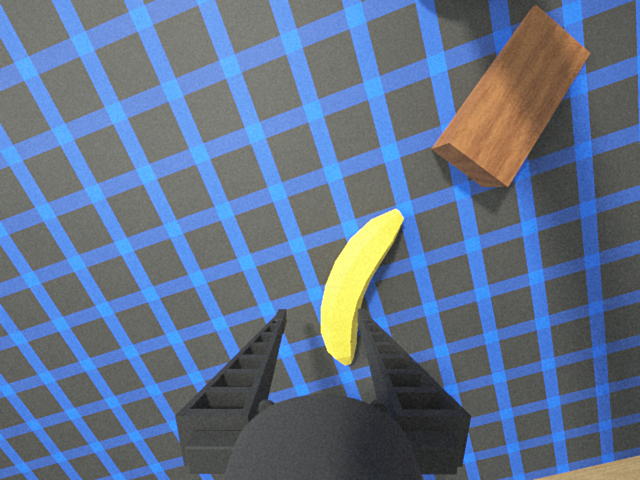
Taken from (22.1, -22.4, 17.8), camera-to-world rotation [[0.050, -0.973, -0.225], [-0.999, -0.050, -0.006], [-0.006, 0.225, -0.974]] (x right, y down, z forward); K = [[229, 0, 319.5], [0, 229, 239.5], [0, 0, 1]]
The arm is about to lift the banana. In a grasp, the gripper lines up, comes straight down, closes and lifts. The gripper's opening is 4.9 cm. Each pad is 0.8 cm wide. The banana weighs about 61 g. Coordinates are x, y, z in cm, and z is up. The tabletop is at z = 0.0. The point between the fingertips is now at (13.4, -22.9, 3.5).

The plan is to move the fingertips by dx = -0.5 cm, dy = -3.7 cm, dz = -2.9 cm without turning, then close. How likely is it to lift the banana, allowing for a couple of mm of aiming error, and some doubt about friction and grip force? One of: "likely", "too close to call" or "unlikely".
unlikely

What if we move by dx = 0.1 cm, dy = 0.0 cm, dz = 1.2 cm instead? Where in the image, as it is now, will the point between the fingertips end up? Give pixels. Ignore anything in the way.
(322, 323)

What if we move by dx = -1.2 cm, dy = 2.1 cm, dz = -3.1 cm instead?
(296, 306)

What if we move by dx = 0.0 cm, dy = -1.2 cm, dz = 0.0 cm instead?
(339, 316)

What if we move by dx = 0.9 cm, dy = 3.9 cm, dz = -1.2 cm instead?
(269, 292)

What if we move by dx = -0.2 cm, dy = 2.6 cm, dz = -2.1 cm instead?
(288, 301)
